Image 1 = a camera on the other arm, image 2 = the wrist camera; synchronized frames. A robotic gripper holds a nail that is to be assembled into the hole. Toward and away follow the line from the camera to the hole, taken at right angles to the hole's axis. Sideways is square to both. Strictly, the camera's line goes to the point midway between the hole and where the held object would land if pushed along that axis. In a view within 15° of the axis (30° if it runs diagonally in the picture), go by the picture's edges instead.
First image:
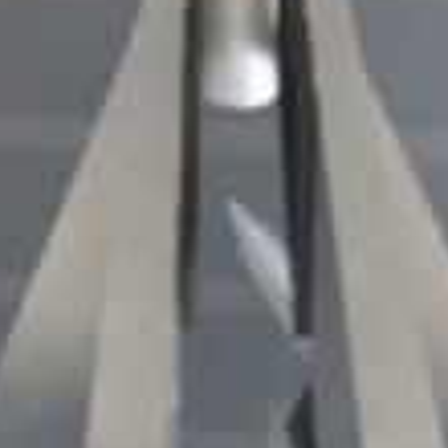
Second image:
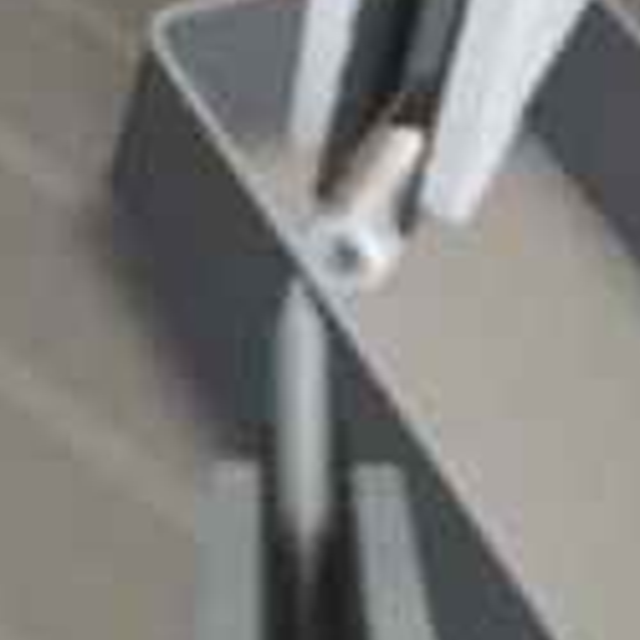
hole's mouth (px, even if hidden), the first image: (237,87)
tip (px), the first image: (229,199)
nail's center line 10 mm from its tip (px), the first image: (273,271)
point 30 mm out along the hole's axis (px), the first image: (233,355)
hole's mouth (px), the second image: (337,257)
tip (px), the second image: (298,276)
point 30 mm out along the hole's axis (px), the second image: (190,459)
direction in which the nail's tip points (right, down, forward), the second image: [0.07, -0.70, 0.71]
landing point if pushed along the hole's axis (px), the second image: (341,218)
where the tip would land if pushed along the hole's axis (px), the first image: (230,110)
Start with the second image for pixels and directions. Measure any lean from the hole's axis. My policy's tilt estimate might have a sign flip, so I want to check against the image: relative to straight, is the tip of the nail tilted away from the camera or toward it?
The tip is tilted toward the camera.
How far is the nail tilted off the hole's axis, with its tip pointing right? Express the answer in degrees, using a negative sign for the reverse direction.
-29
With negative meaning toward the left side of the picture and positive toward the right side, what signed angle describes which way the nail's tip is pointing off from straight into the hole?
-29°
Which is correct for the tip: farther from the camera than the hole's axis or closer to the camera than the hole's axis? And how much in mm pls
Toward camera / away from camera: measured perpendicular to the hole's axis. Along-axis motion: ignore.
closer, 4 mm
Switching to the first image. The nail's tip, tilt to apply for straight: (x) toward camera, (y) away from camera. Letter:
y
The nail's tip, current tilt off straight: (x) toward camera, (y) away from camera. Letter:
x
